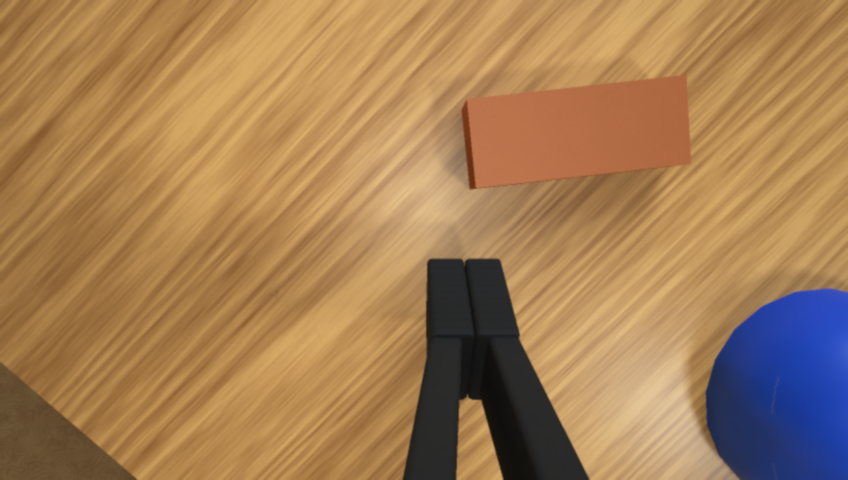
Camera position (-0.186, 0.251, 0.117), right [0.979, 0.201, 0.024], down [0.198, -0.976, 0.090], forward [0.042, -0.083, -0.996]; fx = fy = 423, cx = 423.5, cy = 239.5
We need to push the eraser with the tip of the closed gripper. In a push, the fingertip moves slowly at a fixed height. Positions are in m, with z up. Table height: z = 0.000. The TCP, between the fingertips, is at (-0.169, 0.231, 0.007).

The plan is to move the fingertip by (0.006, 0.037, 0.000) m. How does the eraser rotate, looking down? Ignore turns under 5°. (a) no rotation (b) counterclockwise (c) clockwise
c

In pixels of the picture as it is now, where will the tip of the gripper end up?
(514, 156)
